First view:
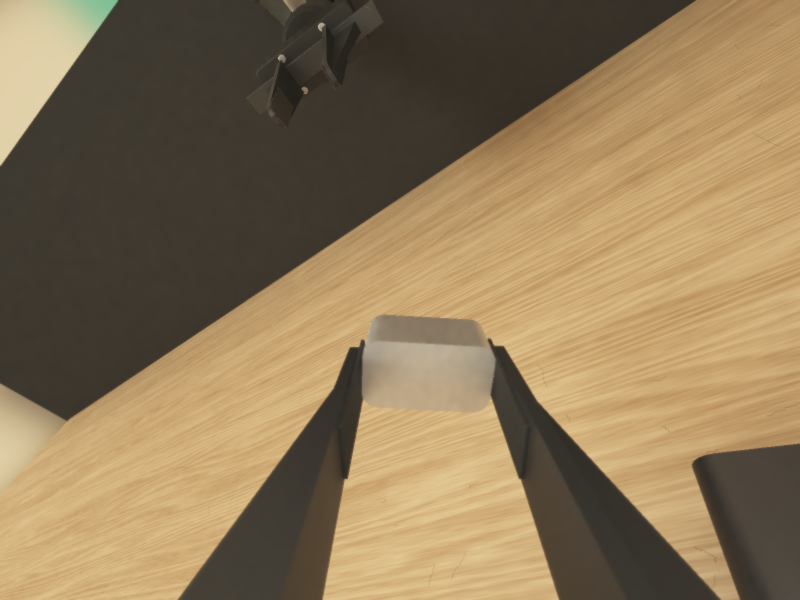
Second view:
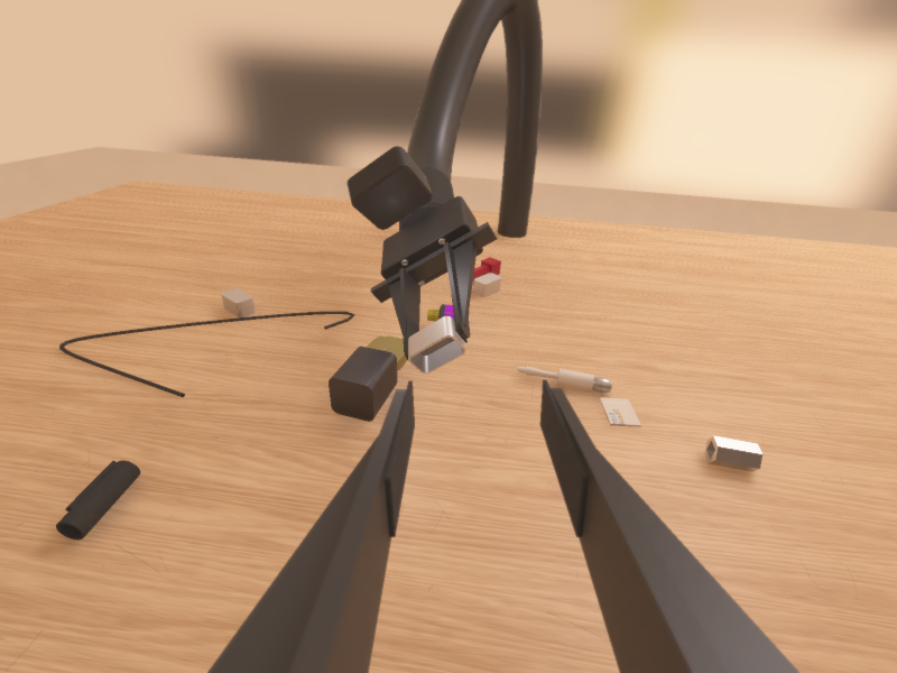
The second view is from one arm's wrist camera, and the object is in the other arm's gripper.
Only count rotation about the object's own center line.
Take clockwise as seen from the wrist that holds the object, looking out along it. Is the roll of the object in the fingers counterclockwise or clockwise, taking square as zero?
Clockwise
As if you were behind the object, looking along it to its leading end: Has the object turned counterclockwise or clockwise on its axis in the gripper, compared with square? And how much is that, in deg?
Clockwise, 4 deg
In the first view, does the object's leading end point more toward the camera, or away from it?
Away
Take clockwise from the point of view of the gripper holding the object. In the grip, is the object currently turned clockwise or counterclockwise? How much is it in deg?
Clockwise, 4 deg
